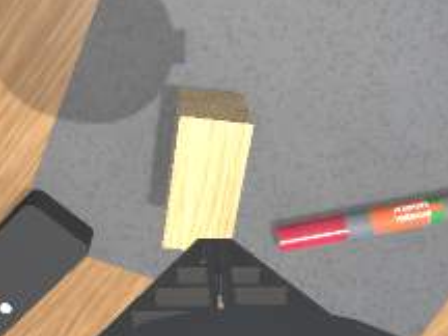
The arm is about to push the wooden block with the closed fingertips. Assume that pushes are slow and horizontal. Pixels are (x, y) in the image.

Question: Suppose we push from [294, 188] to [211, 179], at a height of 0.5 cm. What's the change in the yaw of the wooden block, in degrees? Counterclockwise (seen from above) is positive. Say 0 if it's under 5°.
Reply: -42
